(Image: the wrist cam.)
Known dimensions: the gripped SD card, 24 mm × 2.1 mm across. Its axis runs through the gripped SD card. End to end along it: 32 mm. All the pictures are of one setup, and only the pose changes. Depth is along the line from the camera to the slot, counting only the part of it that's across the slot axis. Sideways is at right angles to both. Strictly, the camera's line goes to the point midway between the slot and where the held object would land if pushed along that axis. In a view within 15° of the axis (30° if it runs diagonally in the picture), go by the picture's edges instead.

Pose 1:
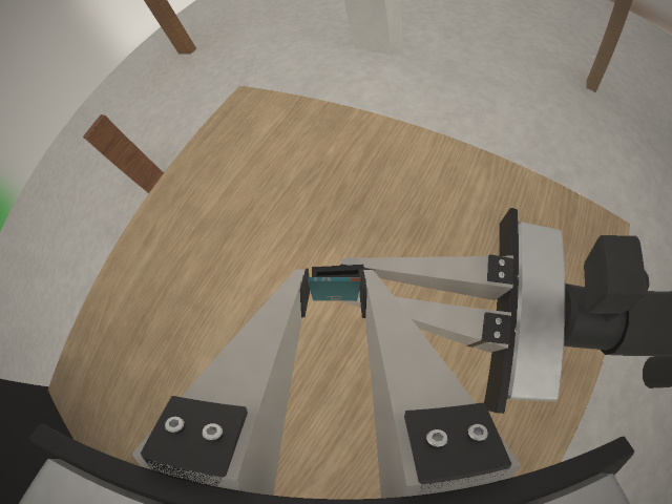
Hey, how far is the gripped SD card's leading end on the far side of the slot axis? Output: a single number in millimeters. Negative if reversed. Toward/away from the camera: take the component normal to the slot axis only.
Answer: -16.1
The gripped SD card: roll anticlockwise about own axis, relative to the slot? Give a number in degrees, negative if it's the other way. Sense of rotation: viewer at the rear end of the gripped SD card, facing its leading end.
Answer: 0.0
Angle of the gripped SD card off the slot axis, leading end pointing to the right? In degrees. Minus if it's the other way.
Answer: -9.1
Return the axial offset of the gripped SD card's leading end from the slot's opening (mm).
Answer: 9.6

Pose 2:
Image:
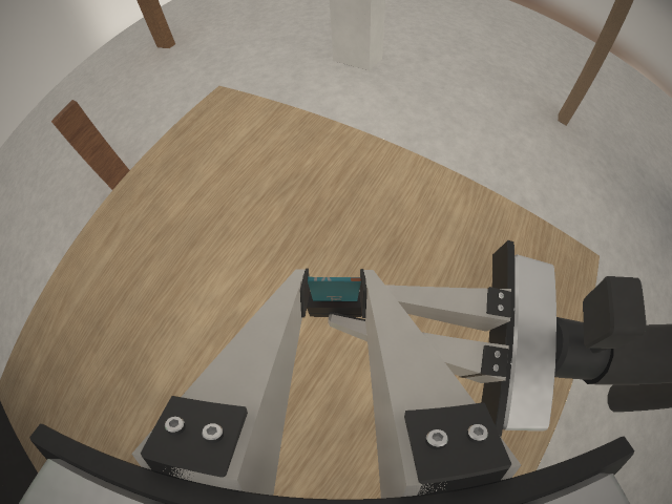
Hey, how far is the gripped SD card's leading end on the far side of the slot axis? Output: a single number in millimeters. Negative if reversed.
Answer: 0.1
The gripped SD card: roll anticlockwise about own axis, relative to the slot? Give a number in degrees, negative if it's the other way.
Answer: 0.0
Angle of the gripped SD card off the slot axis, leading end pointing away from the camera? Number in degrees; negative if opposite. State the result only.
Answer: 0.0
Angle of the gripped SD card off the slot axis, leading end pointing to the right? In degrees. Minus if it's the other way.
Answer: 0.0
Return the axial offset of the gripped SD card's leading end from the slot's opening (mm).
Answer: 0.3

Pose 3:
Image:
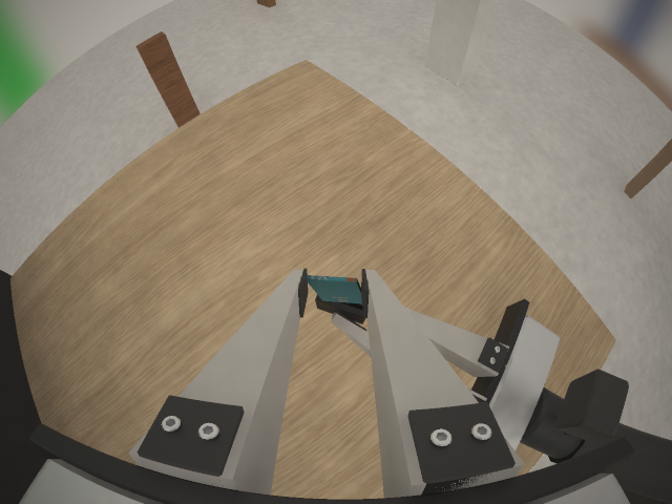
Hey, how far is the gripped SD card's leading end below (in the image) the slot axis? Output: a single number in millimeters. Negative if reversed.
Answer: 2.4
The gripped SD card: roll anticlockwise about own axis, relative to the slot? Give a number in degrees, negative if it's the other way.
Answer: 11.6
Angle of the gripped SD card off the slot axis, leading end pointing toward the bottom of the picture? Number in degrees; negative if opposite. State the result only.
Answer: 4.3
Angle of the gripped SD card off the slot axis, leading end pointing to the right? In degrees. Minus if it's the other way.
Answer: 13.2
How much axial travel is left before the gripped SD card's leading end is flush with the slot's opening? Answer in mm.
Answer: Can't tell exactly when looking along the axis: probably 6 to 25 mm. A look from the side would help.

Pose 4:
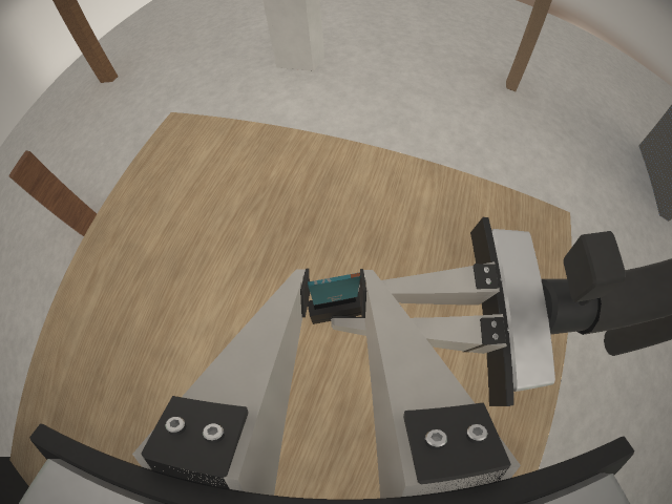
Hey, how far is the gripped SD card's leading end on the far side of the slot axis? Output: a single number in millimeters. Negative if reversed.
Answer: 0.0
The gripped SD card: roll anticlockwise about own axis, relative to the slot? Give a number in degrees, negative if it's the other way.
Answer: 0.0
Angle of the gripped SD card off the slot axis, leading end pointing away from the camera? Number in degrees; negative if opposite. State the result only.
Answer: 0.0
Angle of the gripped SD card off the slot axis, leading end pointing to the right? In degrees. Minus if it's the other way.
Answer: 0.1
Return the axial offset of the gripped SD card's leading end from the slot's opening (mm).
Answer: 9.3

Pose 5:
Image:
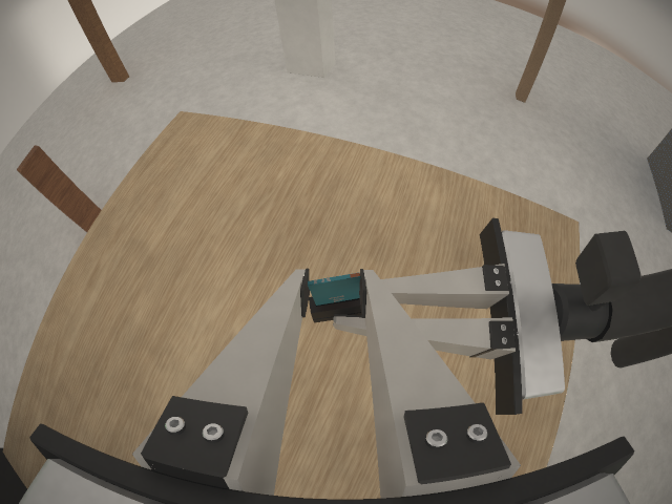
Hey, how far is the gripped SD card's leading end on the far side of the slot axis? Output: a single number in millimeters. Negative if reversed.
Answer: 0.2
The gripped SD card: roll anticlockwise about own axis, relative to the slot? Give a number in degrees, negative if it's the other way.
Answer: 0.2
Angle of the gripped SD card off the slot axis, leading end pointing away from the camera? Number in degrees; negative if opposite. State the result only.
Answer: 0.2
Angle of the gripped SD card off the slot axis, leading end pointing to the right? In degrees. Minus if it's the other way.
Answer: 2.7
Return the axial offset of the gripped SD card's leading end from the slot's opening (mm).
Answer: 0.9

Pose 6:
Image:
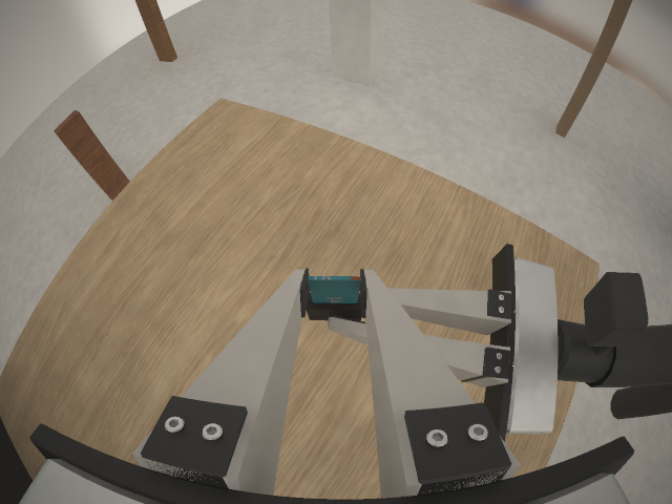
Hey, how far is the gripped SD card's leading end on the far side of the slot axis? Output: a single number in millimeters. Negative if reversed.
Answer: -0.1
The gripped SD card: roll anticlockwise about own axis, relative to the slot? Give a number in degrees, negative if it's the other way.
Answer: 0.0
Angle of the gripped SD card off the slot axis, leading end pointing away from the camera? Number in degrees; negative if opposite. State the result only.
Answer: -0.2
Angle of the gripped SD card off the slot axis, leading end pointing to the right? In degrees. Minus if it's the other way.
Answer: -0.1
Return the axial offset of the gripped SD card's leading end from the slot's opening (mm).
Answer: 0.2
